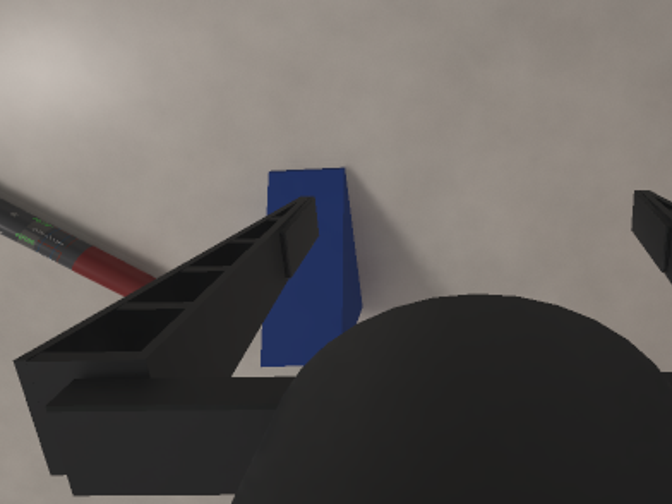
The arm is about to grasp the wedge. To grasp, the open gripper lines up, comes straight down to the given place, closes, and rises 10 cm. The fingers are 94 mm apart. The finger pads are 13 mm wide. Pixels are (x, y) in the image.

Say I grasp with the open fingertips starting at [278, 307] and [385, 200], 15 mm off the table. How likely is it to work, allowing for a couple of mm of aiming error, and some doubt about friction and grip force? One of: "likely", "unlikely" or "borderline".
borderline
